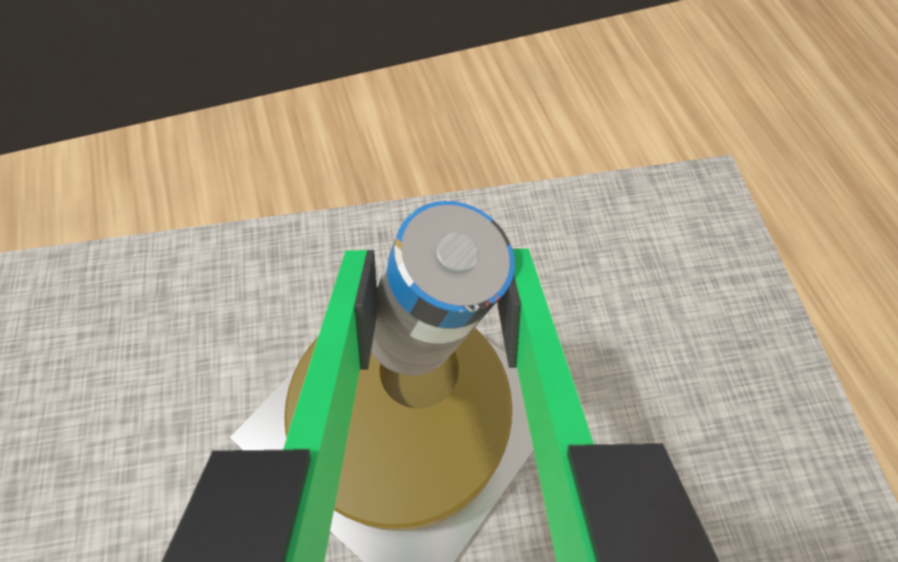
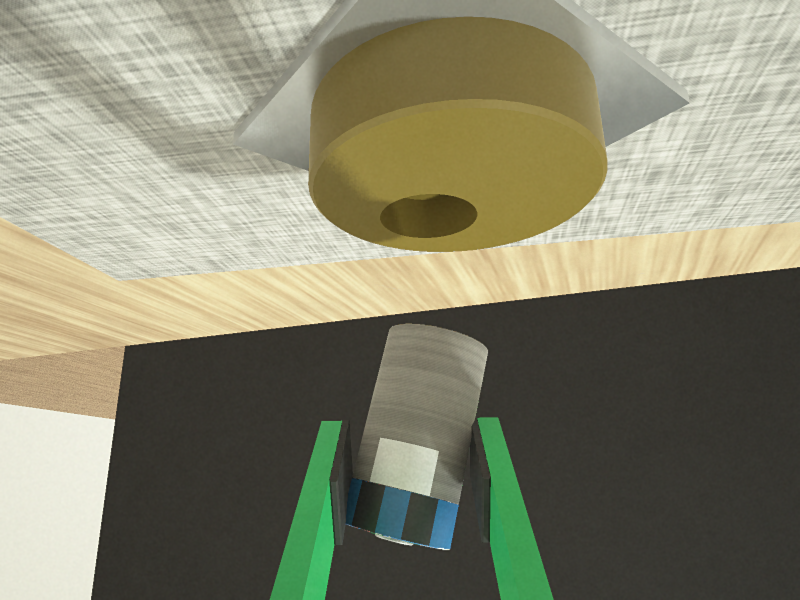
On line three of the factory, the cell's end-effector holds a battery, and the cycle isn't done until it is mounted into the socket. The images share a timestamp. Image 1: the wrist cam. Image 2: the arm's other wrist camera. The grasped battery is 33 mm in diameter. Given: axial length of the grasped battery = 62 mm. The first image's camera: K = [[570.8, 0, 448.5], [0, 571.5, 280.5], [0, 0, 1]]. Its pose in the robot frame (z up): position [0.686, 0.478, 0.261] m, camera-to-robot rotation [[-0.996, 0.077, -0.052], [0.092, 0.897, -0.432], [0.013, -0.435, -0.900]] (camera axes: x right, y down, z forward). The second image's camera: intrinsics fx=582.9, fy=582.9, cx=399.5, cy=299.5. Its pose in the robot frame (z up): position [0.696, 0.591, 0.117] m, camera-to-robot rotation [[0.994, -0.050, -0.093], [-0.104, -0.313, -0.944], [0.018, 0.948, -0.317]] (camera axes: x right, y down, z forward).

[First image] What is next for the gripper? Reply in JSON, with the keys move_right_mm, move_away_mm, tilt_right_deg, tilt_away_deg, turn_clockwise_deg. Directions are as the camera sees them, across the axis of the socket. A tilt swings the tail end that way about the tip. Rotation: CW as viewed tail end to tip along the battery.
{"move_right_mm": 1.6, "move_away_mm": -0.6, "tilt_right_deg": -14, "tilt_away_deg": 3, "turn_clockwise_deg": 0}
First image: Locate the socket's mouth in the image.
(419, 368)
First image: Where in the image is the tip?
(410, 330)
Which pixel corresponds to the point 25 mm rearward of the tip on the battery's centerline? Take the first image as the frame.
(426, 304)
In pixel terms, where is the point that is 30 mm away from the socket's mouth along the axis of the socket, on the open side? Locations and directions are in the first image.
(416, 345)
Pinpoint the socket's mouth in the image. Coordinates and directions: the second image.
(428, 217)
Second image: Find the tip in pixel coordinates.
(438, 341)
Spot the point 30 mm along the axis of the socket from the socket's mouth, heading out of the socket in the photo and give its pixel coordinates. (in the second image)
(431, 298)
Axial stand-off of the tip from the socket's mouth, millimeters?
44.6 mm
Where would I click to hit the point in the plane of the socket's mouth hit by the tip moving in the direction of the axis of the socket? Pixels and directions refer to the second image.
(433, 218)
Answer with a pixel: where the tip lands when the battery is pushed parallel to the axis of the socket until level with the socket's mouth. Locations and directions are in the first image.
(415, 367)
